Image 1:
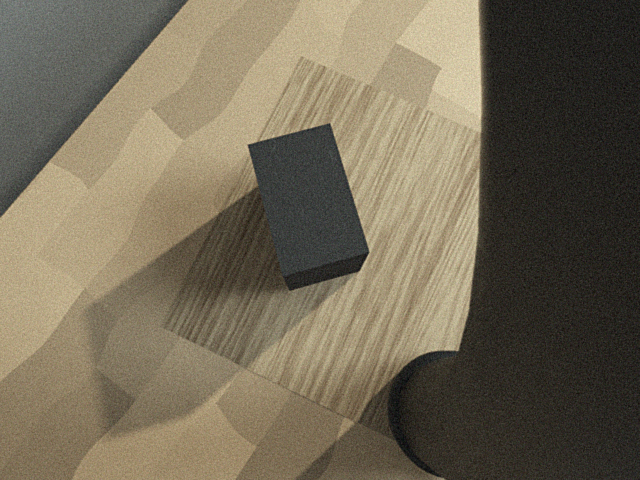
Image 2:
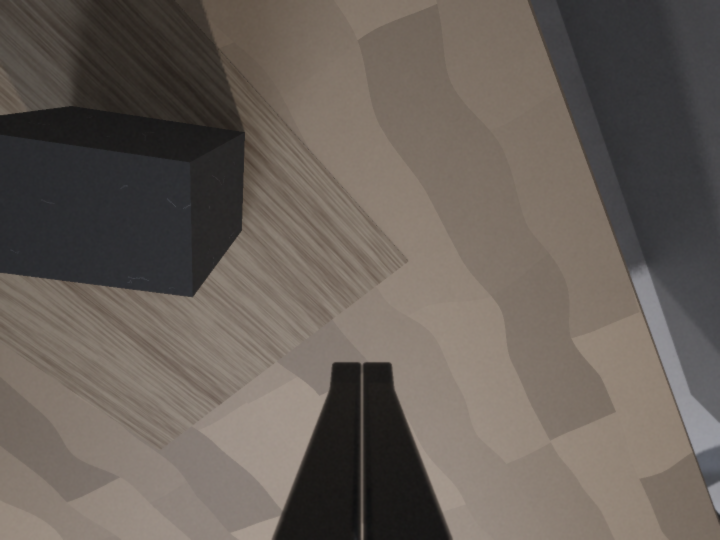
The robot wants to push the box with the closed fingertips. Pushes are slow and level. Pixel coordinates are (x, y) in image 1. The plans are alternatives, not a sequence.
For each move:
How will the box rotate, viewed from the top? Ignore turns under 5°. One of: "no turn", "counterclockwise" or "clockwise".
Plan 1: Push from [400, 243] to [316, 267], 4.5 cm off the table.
clockwise
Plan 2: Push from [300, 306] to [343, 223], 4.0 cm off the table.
counterclockwise
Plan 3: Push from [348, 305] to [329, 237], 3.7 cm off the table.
counterclockwise
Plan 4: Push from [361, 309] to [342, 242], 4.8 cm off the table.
counterclockwise
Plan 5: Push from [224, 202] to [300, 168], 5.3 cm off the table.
clockwise
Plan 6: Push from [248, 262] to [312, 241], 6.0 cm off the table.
counterclockwise
